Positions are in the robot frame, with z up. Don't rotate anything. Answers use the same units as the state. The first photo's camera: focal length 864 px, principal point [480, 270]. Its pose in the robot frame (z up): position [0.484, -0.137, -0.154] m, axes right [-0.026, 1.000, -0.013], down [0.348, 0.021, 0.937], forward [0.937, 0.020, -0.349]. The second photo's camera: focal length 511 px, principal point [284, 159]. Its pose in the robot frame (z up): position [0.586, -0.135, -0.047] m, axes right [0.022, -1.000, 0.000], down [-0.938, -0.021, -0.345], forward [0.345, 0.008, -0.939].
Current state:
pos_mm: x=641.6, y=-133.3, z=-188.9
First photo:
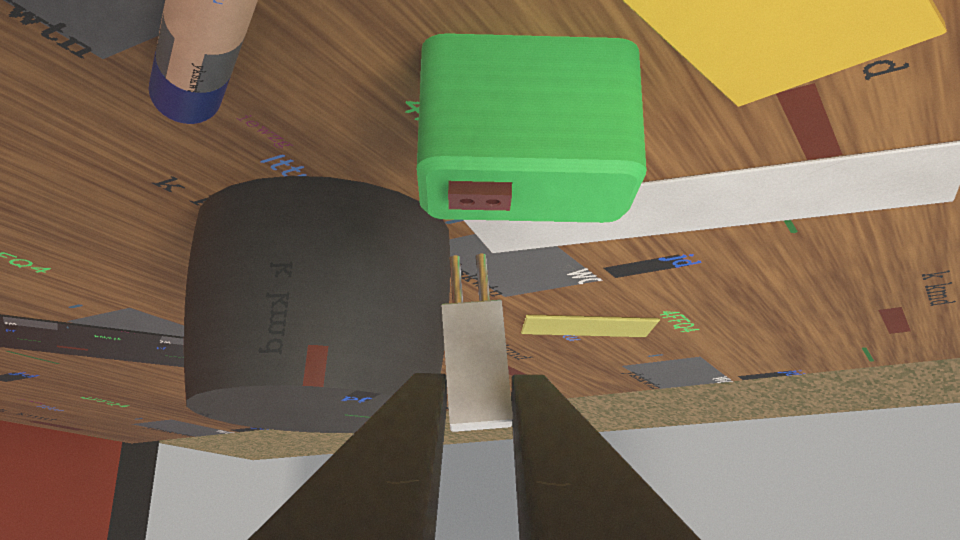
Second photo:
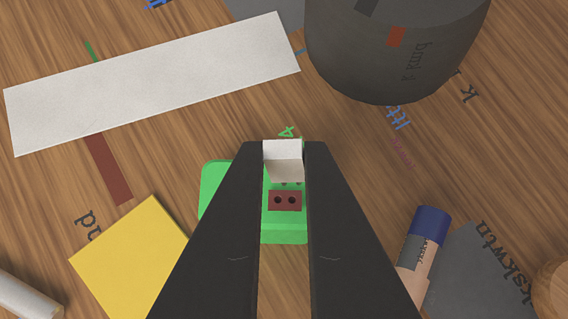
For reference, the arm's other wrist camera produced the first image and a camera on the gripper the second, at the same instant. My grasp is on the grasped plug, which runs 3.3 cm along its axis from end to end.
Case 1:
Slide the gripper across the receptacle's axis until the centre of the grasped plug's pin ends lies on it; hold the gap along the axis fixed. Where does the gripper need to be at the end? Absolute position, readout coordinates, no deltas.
x=638.5, y=-131.2, z=-188.9
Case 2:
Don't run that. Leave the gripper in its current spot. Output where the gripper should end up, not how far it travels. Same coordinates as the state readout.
x=641.6, y=-133.3, z=-188.9
